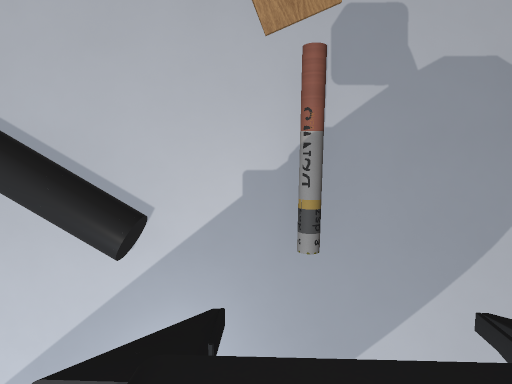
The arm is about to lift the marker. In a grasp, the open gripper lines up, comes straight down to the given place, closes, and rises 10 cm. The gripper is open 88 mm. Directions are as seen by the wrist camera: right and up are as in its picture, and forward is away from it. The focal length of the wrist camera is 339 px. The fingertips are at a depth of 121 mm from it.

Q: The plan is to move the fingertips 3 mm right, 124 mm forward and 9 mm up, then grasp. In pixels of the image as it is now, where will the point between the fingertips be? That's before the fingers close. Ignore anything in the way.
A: (305, 242)

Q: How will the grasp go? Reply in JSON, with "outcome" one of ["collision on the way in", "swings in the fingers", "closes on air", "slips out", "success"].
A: {"outcome": "success"}

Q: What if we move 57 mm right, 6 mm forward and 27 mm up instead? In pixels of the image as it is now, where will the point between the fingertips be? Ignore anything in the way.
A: (496, 240)

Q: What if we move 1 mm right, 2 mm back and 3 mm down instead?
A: (353, 329)
